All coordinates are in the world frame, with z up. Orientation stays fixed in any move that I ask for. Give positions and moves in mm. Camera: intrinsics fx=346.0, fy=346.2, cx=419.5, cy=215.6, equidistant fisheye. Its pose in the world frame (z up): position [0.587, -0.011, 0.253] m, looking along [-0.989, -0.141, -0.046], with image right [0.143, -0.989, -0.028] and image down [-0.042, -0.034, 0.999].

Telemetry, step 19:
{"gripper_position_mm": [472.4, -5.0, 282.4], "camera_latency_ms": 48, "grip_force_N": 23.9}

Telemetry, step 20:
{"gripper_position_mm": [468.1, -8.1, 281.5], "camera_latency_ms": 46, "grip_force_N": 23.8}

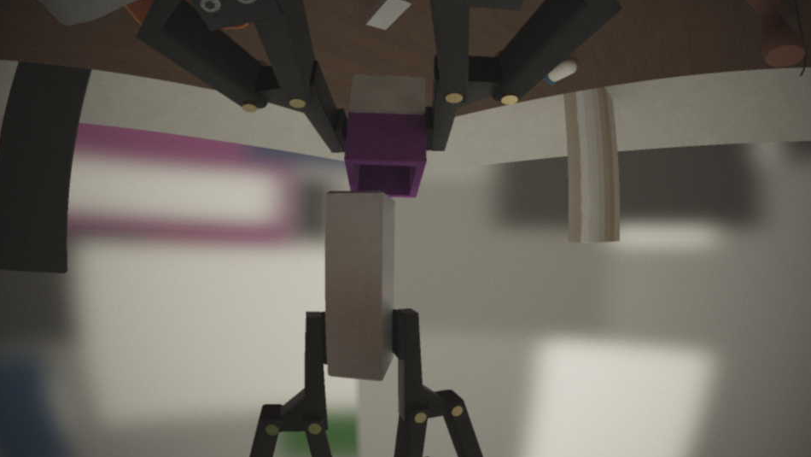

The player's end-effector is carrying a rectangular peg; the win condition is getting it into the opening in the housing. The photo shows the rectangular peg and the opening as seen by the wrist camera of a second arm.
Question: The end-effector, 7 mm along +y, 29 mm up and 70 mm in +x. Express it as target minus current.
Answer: [70.0, 7.0, 29.0]
